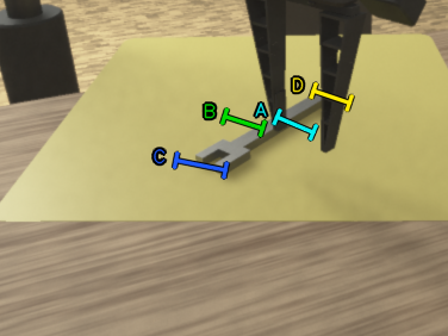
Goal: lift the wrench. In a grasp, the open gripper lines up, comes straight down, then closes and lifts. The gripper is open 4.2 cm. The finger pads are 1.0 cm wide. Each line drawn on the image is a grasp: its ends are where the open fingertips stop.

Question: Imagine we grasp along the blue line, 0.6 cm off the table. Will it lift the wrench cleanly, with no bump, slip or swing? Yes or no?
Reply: No
